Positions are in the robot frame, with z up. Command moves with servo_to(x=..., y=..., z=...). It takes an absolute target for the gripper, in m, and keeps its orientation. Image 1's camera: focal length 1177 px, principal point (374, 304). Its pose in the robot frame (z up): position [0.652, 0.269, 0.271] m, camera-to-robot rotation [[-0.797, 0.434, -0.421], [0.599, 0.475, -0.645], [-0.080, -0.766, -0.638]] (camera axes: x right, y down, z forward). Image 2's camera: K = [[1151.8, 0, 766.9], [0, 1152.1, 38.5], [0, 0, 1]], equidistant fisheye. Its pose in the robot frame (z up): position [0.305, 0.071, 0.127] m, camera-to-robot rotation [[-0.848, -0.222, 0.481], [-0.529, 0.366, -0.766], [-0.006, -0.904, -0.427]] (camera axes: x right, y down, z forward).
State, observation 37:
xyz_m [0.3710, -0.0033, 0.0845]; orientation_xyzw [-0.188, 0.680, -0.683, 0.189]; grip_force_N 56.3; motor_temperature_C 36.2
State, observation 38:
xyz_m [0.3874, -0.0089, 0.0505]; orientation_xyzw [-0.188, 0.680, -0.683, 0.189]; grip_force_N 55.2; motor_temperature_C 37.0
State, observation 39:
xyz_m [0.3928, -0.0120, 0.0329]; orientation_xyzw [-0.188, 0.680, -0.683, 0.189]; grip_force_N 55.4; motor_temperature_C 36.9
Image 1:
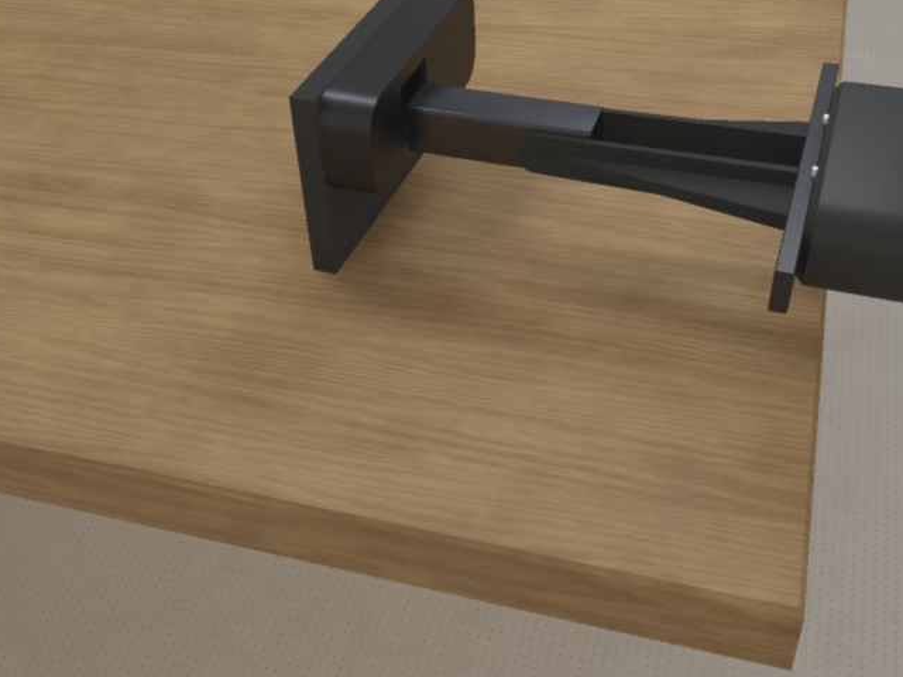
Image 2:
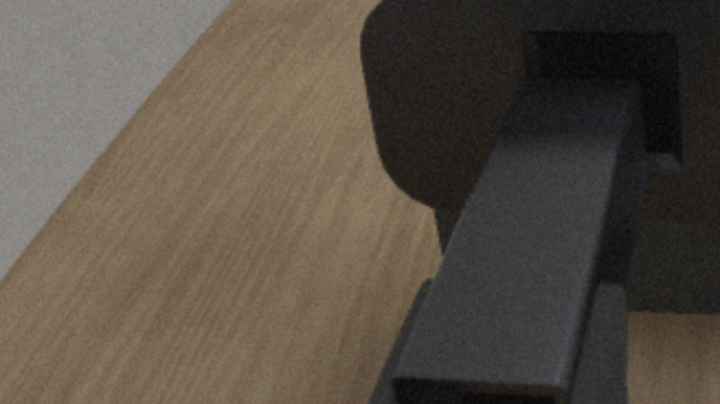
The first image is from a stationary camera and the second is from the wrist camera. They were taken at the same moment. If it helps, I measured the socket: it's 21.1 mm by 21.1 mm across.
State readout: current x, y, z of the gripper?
[0.3928, -0.0120, 0.0329]
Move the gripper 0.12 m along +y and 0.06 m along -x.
servo_to(x=0.3328, y=0.1080, z=0.0329)
